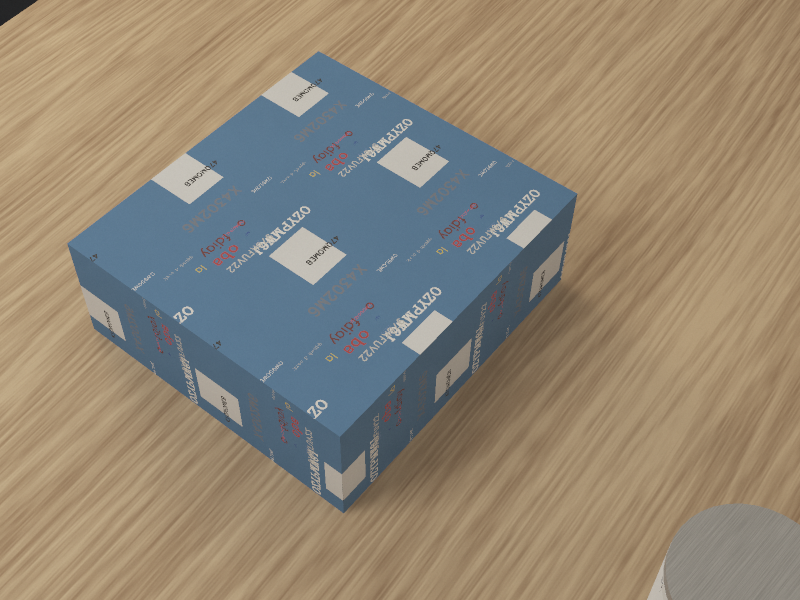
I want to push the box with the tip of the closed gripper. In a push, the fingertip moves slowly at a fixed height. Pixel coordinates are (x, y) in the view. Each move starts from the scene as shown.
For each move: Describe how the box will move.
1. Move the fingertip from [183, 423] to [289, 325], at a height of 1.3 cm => It slides along with almost no turn.
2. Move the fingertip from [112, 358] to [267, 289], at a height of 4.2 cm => It slides along with almost no turn.
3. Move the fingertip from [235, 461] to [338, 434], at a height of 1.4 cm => It slides, and turns counterclockwise by about 15° (seen from above).
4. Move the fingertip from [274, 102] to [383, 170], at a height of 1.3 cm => It slides, and turns clockwise by about 20° (seen from above).
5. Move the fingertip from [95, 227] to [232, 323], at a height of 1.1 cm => It slides, and turns counterclockwise by about 20° (seen from above).
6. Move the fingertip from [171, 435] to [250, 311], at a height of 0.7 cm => It slides, and turns clockwise by about 15° (seen from above).
